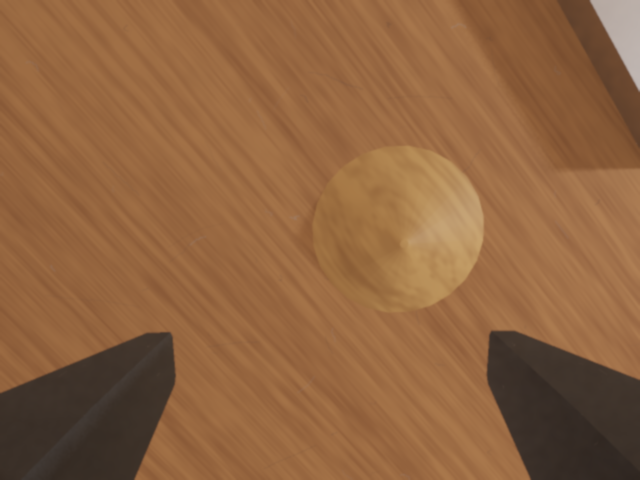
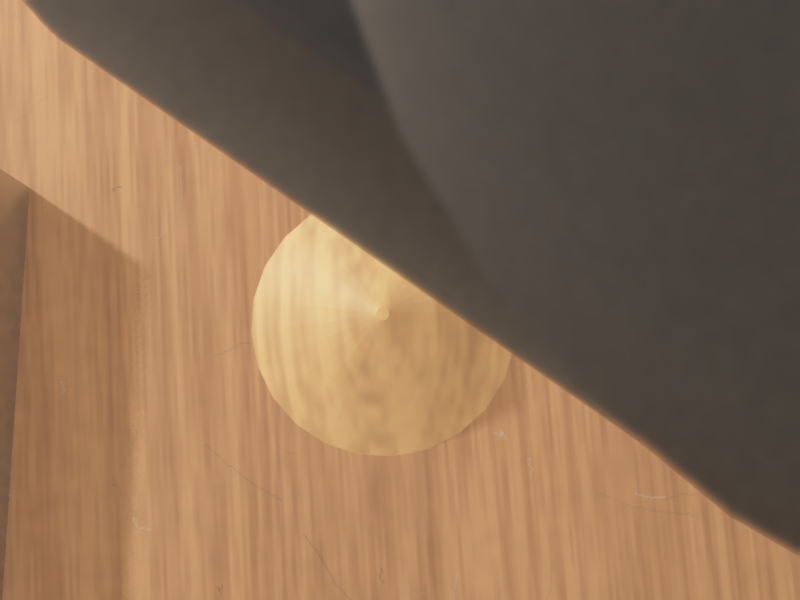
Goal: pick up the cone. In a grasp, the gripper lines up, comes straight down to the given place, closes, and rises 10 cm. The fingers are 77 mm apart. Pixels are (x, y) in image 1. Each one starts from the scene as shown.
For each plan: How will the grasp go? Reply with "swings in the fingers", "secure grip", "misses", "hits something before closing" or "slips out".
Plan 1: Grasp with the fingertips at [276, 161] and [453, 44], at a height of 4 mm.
misses
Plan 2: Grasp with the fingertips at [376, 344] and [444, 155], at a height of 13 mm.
slips out
